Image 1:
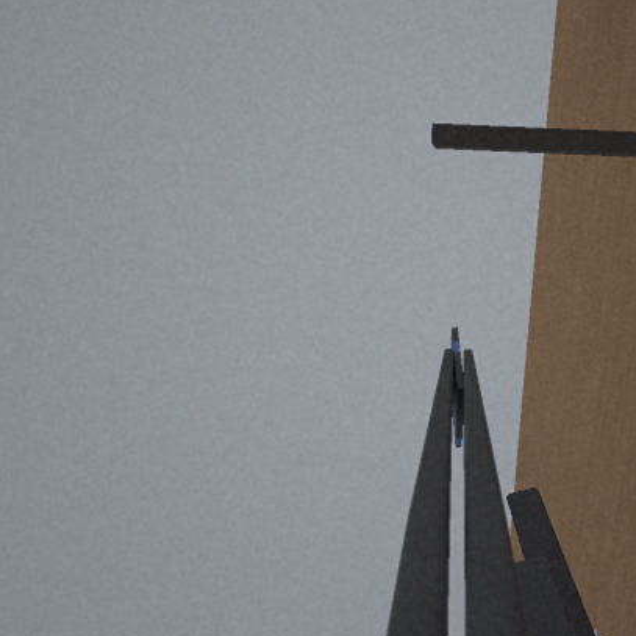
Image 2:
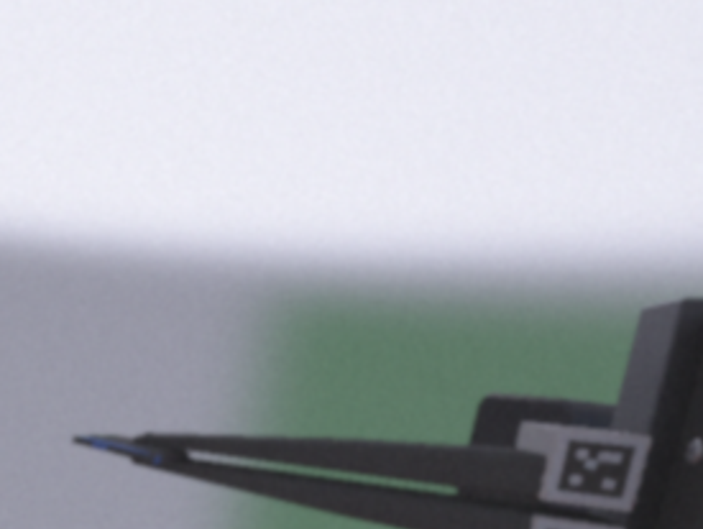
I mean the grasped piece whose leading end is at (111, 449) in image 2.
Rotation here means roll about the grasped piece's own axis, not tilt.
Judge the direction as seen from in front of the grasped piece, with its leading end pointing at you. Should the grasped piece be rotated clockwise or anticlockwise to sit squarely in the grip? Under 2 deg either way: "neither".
anticlockwise

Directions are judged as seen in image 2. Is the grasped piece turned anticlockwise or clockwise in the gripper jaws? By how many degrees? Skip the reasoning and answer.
clockwise, 5 deg

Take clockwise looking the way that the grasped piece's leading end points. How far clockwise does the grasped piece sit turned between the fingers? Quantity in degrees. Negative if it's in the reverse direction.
-5

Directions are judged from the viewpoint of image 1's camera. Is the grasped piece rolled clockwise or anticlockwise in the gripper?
anticlockwise
